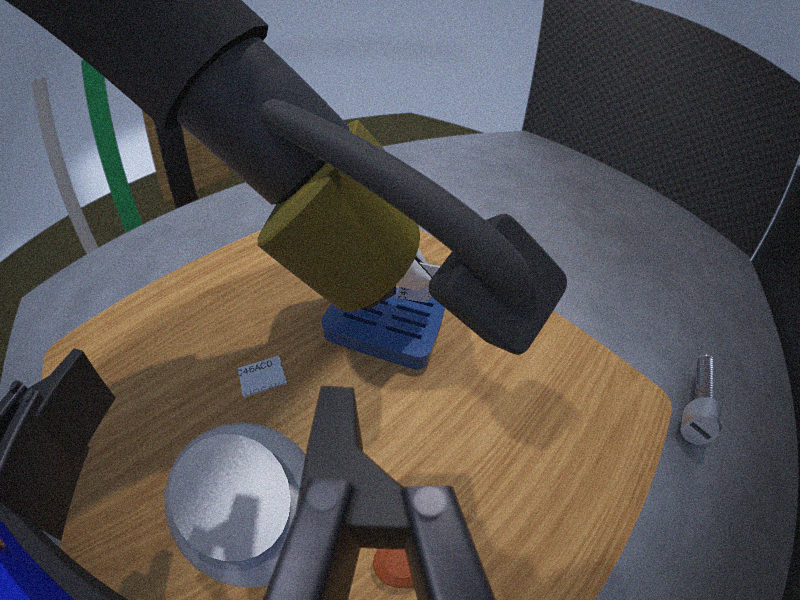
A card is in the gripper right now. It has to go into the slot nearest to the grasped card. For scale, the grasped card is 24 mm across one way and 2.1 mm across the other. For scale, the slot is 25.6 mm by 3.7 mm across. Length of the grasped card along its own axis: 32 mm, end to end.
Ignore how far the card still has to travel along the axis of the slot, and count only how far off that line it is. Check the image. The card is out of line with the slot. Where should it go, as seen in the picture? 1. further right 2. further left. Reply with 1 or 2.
1

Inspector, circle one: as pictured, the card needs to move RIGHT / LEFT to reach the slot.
Right

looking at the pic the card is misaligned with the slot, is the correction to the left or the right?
to the right

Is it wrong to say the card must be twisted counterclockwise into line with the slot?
Yes

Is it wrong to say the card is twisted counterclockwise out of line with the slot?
No

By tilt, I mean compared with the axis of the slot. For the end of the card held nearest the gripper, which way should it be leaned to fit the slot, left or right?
left

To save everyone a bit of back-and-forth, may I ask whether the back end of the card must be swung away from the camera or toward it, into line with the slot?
Toward

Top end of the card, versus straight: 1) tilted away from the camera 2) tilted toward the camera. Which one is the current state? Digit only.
1
